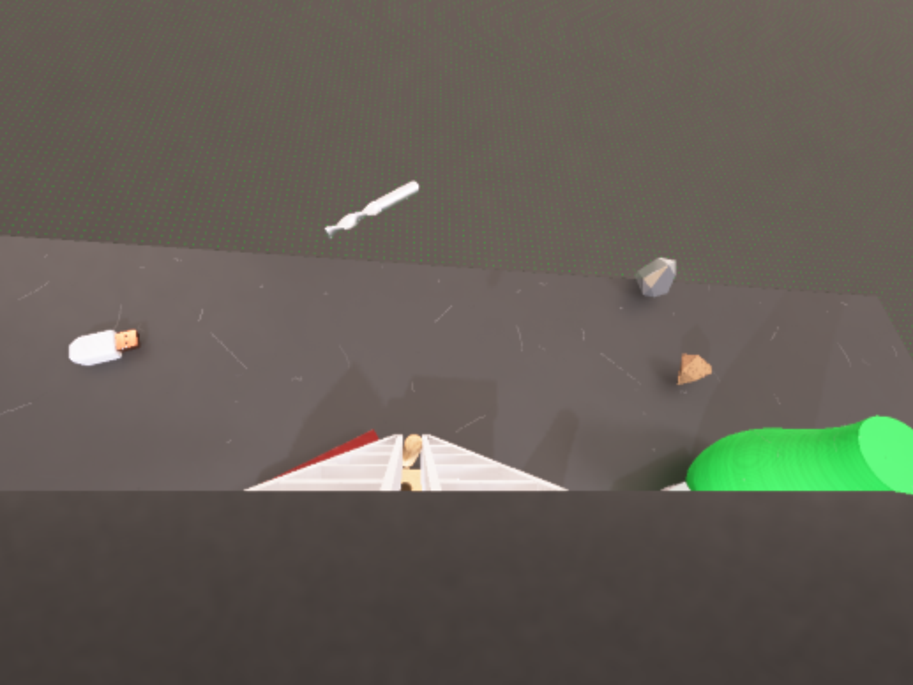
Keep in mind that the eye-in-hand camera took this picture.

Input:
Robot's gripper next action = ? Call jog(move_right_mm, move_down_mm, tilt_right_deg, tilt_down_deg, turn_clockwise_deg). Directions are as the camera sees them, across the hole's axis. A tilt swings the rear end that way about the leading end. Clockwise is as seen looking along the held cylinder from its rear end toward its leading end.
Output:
jog(1.0, 4.3, -4, -3, 0)
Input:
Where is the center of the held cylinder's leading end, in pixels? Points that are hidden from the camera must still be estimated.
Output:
(406, 459)
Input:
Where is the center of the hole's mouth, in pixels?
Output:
(405, 488)
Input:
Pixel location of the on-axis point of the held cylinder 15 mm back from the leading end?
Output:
(410, 451)
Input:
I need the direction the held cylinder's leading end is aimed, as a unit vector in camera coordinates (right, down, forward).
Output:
[-0.18, 0.38, 0.91]
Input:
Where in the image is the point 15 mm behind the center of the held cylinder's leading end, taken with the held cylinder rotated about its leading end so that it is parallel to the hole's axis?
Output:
(408, 449)
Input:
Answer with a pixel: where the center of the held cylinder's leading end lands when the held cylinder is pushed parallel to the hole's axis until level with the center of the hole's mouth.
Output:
(403, 479)
